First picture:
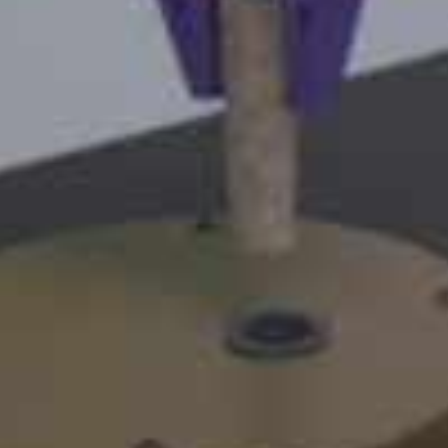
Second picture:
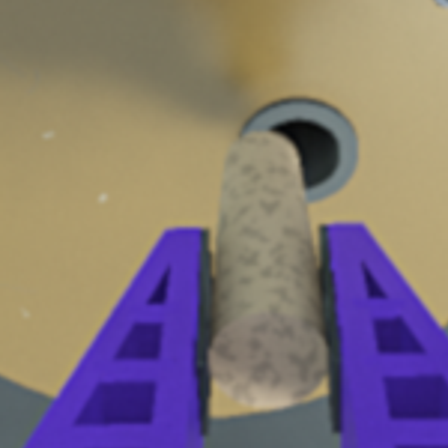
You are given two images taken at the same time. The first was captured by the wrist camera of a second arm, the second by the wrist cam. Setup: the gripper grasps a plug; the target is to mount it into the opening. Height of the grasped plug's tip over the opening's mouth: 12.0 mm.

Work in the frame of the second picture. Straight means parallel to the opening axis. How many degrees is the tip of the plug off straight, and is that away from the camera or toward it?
3.7°, away from the camera
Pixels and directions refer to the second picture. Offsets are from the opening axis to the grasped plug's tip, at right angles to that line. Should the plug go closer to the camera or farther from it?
Farther
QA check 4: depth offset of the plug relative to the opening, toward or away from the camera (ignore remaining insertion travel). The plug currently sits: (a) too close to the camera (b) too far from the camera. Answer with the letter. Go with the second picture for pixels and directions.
a
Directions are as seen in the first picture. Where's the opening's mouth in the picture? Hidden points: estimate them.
(276, 329)
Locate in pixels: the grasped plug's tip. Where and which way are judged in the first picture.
(262, 244)
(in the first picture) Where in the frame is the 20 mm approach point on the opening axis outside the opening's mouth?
(271, 217)
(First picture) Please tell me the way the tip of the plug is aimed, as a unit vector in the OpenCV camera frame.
[0.01, 0.97, 0.24]
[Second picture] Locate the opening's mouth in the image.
(298, 155)
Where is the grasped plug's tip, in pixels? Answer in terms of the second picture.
(261, 163)
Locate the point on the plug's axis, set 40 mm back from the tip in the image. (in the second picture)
(268, 346)
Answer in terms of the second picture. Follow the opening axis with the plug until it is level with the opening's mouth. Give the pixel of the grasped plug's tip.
(259, 117)
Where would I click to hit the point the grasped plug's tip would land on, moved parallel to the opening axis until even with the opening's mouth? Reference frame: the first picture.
(265, 310)
